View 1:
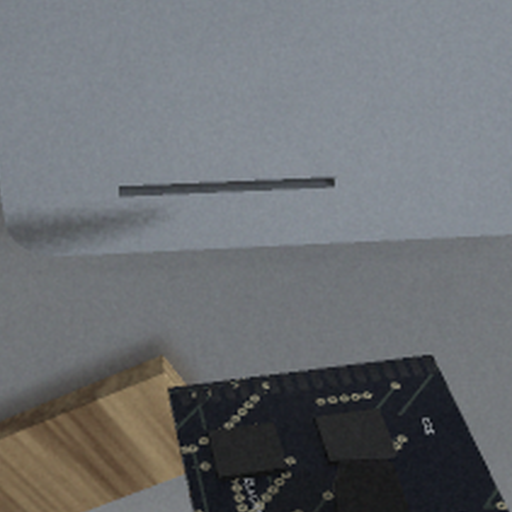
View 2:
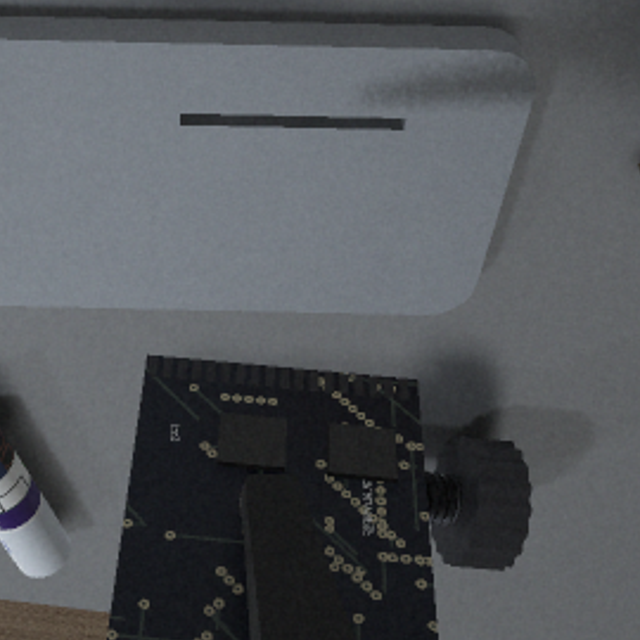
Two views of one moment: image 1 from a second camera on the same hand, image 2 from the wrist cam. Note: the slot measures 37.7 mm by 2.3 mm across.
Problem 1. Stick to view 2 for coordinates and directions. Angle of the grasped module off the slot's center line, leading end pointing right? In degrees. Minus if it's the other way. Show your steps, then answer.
Leading end at (280, 369)
10 mm back along its center line: (278, 426)
If it were straight, that would be at (286, 424)
The difference has a component of 8.1 px left
At about 7.66 px/mm, that's 8.1 / 7.66 = 1.1 mm
Its tail end leans asin(1.1 / 10) = 6° that way, so its leading end points right
=> +6
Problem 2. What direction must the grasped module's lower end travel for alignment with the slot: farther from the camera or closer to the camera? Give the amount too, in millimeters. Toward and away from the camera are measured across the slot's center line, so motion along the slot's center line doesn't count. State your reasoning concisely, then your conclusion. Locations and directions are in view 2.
View 2: leading end at (280, 369), slot at (292, 121)
View 1: leading end at (301, 374), slot at (227, 186)
Let g be the gap along the axis, d the offset away from view 2's camera, and s the offset to the right in view 2
s ≈ -6.6 mm
In view 2 it looks 32.8 mm out along the axis: 0.55 g + 0.83 d + 0.03 s = 32.8
In view 1 it looks 26.8 mm out along the axis: 0.61 g - 0.79 d + 0.06 s = 26.8
Solving: g = 51.7 mm, d = 5.5 mm
=> Closer, 5.5 mm
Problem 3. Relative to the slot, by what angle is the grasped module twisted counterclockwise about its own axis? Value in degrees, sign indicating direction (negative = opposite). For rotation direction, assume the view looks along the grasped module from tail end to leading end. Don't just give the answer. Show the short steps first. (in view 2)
Across its leading end, its midline runs from (147, 357) to (416, 382)
Matched to the slot, that would run from (147, 357) to (416, 382)
So it's rolled about 0°
=> 0
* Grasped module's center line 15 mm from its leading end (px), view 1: (329, 453)
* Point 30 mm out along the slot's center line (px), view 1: (245, 304)
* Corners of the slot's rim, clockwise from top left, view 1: (118, 186), (335, 177), (334, 187), (119, 196)
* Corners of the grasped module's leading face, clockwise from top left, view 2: (147, 353), (417, 378), (415, 385), (147, 361)
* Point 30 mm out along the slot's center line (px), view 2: (310, 234)
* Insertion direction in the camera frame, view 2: [0.02, -0.70, 0.72]
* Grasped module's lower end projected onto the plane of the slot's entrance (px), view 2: (257, 154)
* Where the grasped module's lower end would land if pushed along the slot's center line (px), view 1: (259, 153)
